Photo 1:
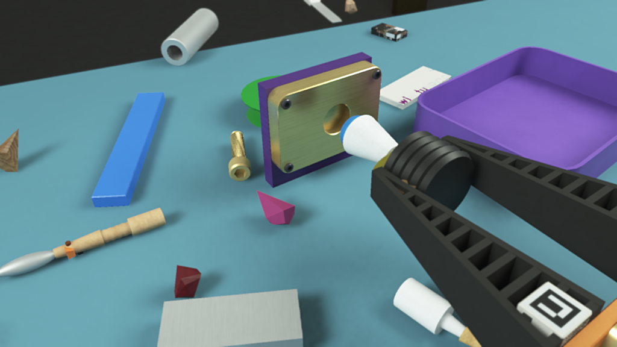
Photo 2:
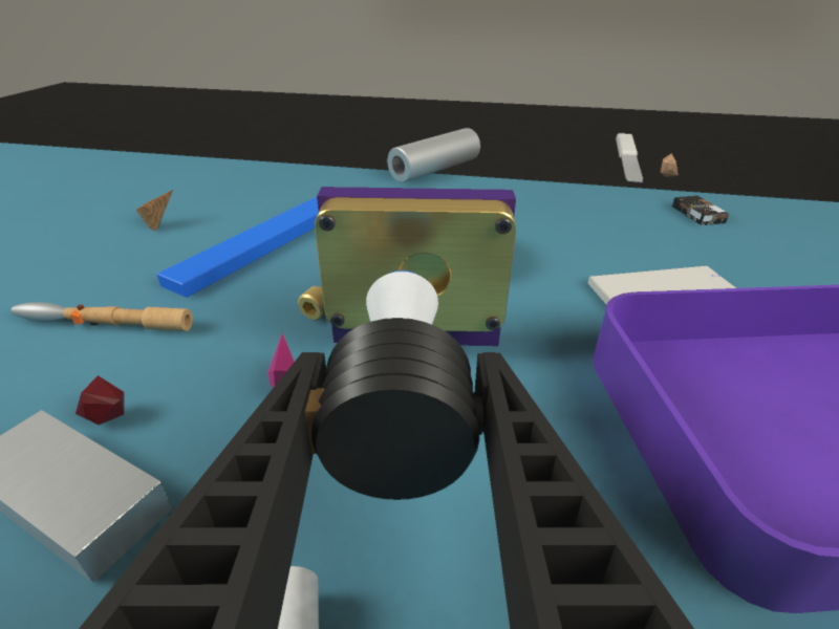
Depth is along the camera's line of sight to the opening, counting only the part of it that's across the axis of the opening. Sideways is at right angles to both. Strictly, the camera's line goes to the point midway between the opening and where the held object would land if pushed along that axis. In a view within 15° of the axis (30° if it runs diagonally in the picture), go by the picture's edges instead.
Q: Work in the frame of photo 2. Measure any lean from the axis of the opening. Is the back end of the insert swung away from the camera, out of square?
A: No
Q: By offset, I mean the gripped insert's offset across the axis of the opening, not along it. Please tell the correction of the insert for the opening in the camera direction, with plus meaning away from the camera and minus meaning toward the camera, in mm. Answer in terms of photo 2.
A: +7.2 mm
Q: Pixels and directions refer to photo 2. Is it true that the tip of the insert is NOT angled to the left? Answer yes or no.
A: no
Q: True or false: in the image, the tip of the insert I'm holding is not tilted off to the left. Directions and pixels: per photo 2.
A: False
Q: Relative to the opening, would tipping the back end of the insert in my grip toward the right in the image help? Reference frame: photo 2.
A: No
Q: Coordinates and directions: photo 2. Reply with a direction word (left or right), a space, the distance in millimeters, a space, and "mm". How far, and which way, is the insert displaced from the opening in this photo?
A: left 8.0 mm
